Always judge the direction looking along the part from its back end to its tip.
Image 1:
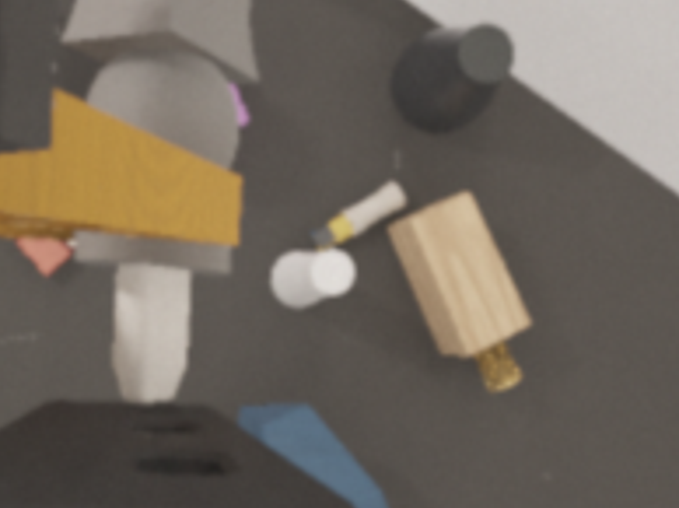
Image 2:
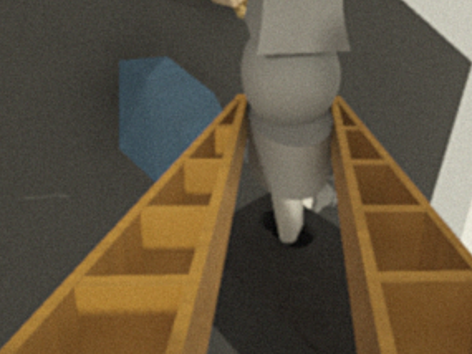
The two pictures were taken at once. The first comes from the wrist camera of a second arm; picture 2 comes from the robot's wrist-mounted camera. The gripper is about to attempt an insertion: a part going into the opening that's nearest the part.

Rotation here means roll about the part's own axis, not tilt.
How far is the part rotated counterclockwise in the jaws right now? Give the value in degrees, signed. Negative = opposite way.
10.7

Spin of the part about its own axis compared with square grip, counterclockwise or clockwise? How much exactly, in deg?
counterclockwise, 10.7 degrees
